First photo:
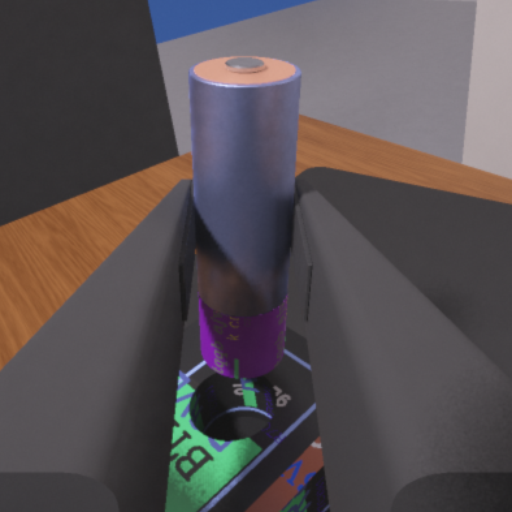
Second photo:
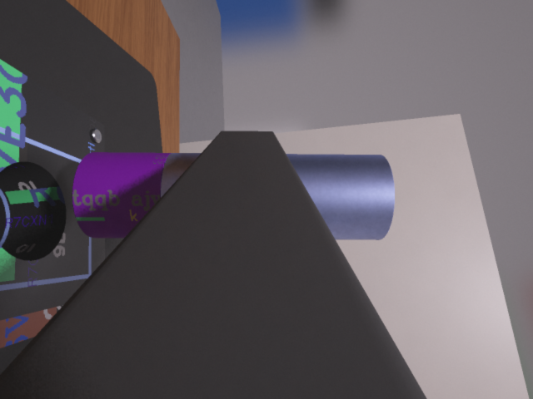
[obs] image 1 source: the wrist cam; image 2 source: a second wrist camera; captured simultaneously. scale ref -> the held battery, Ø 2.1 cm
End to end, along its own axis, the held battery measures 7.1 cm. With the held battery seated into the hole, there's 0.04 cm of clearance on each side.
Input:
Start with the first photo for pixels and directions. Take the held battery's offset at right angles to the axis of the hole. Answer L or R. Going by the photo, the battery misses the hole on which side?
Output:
R
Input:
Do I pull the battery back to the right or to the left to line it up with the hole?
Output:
left
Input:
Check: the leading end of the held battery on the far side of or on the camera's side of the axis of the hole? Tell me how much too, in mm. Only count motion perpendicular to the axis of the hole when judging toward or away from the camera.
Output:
8 mm to the far side
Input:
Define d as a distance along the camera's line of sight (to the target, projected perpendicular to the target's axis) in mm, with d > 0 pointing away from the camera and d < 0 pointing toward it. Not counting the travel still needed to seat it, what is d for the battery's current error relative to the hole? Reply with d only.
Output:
8
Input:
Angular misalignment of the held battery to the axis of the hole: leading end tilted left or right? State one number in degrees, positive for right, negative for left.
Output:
-7
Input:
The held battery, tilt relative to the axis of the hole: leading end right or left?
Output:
Left
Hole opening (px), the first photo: [232, 402]
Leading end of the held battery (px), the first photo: [242, 347]
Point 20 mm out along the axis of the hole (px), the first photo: [220, 342]
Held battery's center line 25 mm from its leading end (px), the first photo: [243, 266]
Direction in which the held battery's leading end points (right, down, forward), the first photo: [0.00, 0.87, 0.49]
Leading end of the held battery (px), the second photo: [95, 195]
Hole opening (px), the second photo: [32, 210]
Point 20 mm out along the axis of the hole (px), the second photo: [119, 202]
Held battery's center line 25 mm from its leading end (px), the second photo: [197, 195]
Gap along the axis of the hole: 9 mm
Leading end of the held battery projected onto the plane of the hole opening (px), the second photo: [60, 198]
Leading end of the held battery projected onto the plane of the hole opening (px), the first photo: [246, 373]
